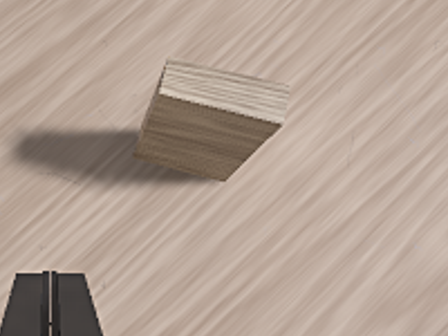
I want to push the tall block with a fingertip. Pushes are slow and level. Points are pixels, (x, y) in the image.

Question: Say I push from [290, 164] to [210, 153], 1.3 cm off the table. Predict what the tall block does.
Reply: It slides along with almost no turn.
